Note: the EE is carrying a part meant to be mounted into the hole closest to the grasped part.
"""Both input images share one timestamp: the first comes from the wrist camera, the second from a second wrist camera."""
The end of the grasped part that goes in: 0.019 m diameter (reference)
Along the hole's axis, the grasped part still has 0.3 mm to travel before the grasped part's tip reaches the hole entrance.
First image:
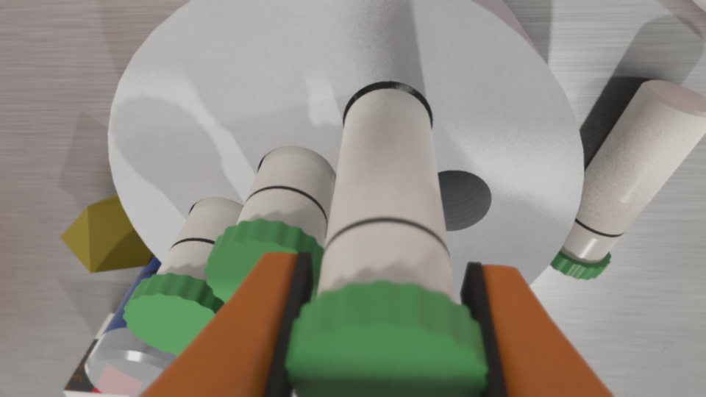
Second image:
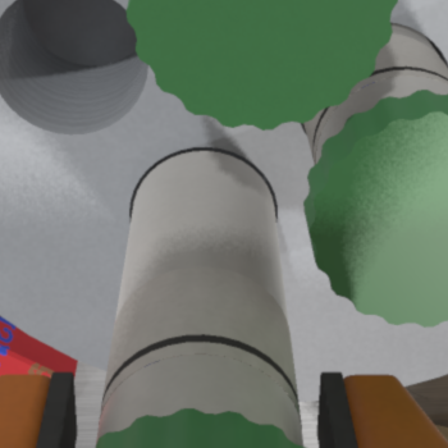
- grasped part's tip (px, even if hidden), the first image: (387,126)
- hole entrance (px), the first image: (387,123)
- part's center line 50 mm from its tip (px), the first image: (385,311)
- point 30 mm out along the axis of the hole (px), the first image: (384,210)
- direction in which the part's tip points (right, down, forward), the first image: [0.06, -0.63, 0.77]
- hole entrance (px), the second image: (203,214)
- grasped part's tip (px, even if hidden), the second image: (203,211)
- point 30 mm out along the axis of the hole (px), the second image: (205,348)
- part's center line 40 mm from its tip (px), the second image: (200,406)
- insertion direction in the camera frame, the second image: [0.00, -0.41, 0.91]
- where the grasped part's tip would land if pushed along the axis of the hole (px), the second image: (203,210)
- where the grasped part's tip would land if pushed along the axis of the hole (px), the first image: (387,125)
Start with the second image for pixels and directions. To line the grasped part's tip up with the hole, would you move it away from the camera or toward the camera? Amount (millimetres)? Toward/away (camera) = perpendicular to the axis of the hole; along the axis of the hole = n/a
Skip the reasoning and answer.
away, 0.6 mm
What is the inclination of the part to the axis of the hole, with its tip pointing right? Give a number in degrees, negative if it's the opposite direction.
1
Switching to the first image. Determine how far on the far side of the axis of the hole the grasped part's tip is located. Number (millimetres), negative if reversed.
0.6
